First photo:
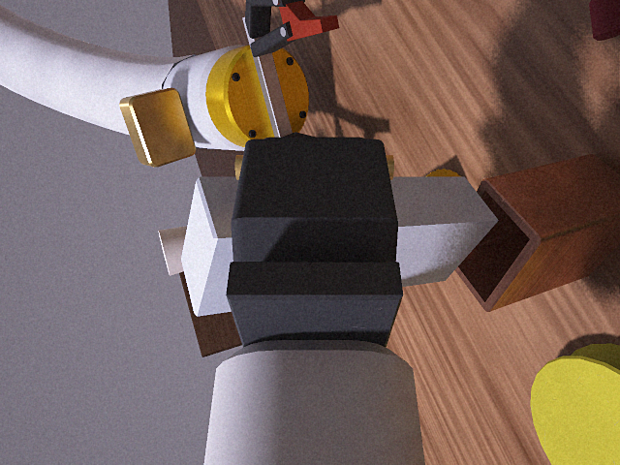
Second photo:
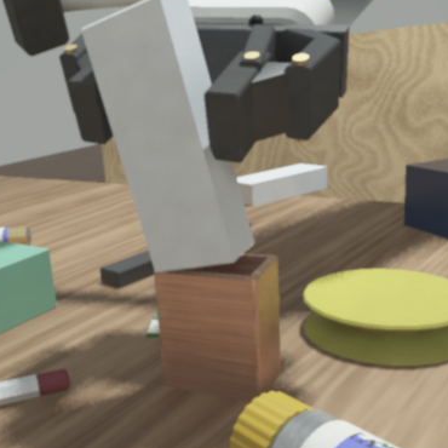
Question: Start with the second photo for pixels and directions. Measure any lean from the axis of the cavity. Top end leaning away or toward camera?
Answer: away
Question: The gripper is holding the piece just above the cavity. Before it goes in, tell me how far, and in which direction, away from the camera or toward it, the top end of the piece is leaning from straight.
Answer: 3 degrees, away from the camera
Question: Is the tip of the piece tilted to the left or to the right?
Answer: The tip is tilted to the right.
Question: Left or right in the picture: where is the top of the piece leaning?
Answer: Left
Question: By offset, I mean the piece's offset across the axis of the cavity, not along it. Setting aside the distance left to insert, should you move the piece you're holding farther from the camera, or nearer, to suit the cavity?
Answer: Farther
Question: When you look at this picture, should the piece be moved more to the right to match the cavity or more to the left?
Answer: right
